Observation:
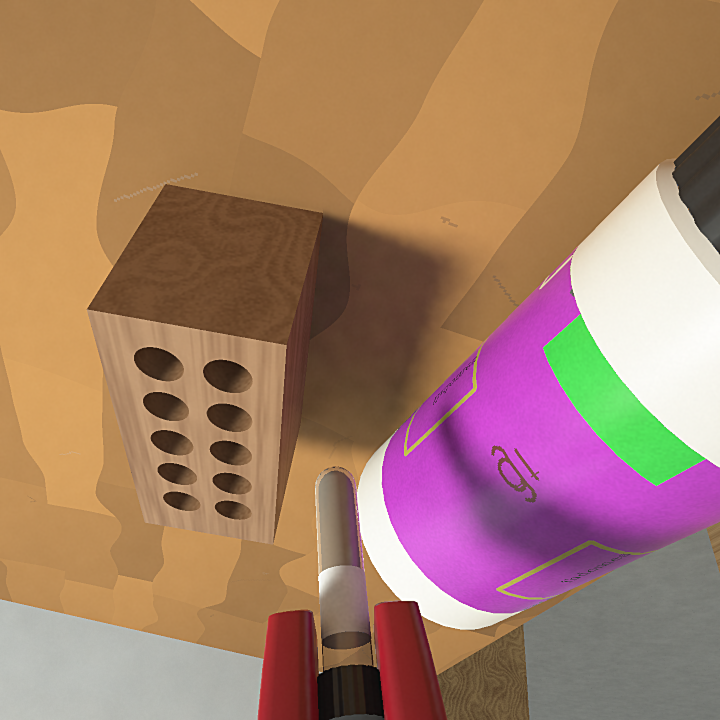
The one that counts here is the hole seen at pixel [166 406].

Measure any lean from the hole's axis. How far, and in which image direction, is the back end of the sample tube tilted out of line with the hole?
11° to the right
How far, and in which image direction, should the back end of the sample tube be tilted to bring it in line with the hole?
11° to the left
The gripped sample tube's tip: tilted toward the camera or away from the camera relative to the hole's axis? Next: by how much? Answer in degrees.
4° away
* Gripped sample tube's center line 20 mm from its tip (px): (340, 563)
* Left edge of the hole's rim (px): (142, 400)
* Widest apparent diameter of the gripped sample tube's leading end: 18 px
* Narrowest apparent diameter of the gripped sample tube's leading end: 10 px
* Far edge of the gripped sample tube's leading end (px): (332, 475)
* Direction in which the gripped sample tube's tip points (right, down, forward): [-0.09, -0.72, 0.69]
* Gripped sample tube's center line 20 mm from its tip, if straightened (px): (318, 563)
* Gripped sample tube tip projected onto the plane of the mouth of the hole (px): (341, 428)
